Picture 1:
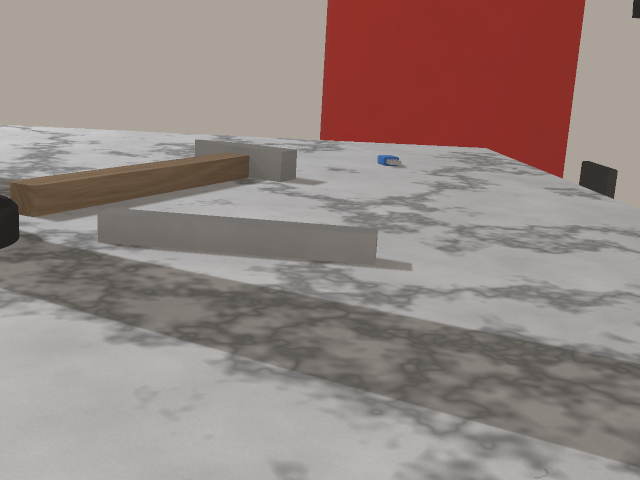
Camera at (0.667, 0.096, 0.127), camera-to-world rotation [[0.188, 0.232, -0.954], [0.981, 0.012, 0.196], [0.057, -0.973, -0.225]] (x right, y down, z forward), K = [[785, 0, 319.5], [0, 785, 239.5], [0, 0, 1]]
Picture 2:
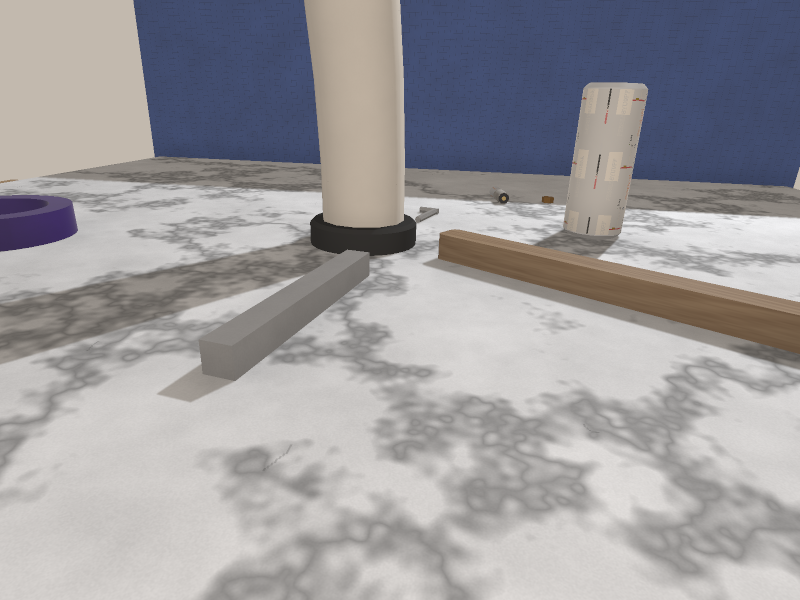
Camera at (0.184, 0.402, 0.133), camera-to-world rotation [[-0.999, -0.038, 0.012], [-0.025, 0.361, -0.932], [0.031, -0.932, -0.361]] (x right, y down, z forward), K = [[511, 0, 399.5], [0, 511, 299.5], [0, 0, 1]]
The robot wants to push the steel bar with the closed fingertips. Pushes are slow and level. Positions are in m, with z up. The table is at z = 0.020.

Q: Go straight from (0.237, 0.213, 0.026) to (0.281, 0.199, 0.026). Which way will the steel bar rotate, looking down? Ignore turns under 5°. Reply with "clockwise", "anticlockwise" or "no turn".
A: clockwise
